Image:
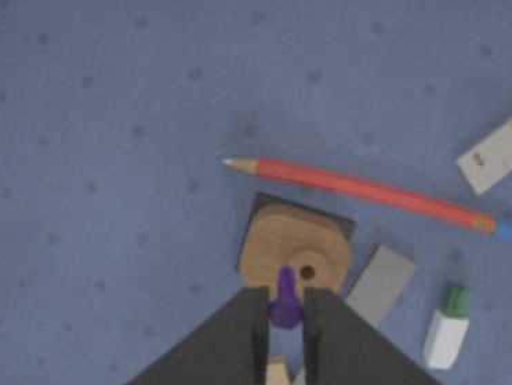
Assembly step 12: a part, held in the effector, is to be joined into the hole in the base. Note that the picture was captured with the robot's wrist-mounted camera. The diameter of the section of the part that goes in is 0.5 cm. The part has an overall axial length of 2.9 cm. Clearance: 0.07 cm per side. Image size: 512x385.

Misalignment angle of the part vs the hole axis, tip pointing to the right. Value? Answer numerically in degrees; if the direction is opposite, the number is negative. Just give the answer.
0
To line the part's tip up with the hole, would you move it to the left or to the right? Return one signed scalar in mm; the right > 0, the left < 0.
+7.1
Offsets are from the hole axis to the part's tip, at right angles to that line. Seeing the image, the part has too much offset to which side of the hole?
The left
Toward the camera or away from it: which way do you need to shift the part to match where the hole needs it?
Away
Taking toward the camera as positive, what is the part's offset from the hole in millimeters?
14.0 mm
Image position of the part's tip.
(286, 272)
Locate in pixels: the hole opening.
(307, 272)
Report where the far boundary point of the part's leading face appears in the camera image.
(287, 280)
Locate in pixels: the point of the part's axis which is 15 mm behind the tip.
(286, 292)
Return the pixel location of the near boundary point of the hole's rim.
(307, 265)
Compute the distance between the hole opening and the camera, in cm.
16.2 cm
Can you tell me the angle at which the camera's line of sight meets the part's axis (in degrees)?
21
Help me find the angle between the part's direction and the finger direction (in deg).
0
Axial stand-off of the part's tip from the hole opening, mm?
34.5 mm
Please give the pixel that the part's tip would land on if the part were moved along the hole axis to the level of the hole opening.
(286, 239)
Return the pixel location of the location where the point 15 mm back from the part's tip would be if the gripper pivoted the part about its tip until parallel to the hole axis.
(286, 292)
